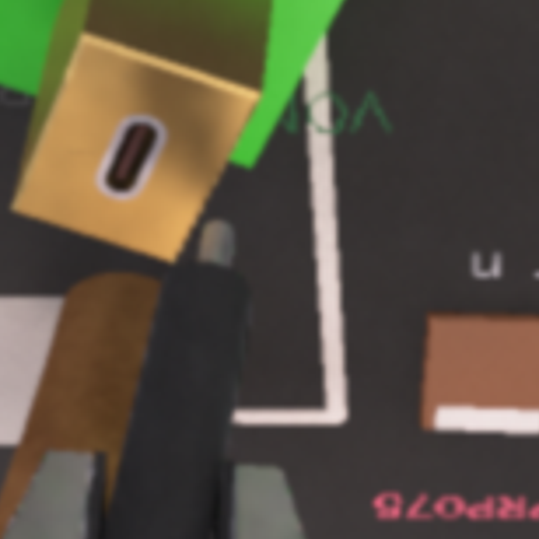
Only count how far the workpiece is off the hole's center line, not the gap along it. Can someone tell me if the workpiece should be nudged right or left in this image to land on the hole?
It should be nudged left.
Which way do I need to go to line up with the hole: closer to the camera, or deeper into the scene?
Closer to the camera.
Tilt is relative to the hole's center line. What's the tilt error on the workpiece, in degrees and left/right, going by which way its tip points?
3.4° right
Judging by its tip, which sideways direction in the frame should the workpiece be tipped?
Left
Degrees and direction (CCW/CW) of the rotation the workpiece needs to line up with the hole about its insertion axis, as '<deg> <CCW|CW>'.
16.7 CW
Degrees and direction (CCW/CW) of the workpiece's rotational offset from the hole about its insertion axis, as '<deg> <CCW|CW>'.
16.7 CCW
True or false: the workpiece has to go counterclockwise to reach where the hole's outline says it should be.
False.
